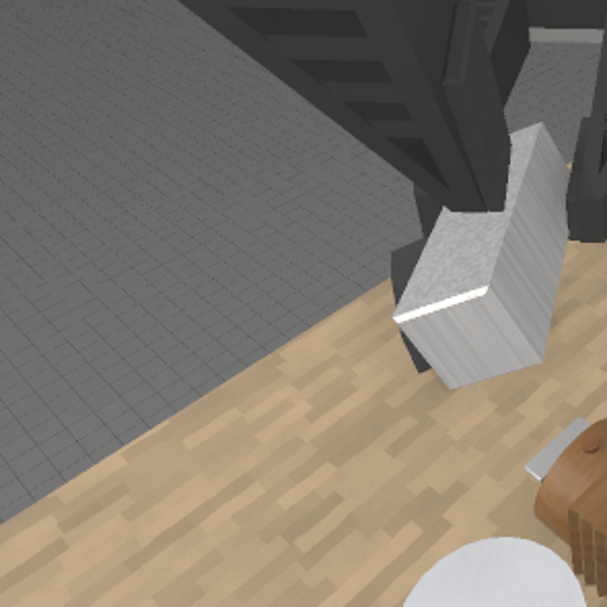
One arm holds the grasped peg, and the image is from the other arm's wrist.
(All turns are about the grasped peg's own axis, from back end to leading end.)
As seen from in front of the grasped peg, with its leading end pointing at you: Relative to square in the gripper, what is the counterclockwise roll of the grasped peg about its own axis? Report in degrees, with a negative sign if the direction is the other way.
+24
